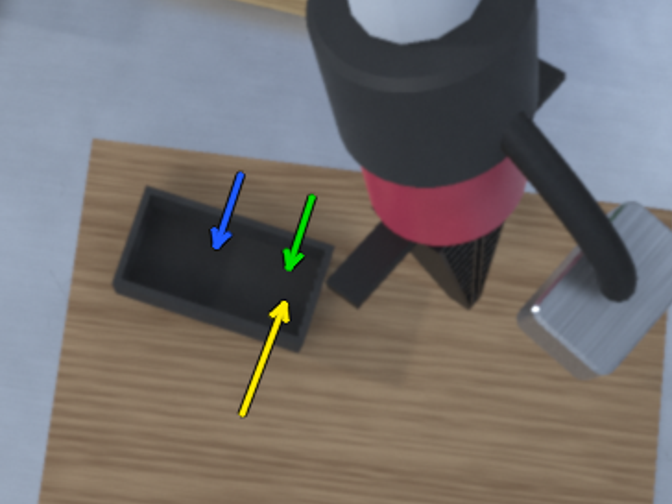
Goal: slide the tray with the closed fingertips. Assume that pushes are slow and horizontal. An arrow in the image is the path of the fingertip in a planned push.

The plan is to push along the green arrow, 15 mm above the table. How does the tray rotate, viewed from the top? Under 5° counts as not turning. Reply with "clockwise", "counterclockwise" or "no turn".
clockwise
